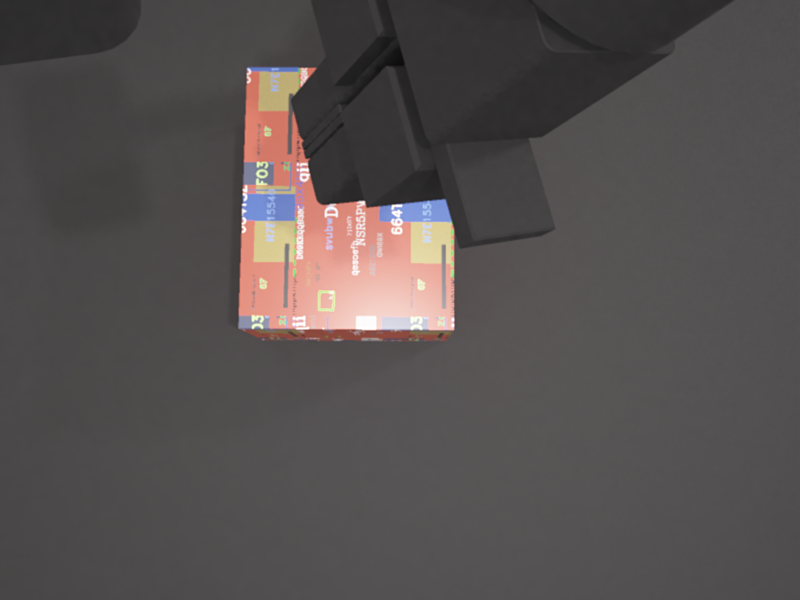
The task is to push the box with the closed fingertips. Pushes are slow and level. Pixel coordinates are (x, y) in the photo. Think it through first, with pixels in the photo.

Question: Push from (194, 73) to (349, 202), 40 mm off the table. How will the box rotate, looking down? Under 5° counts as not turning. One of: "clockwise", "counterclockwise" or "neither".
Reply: Center of mass: (352, 212)
The line of the push goes through the center of mass.
The fingertip meets that side 40° from head-on, so it slides along it, and the force ends up left of the center of mass.
That turns it clockwise.
Answer: clockwise
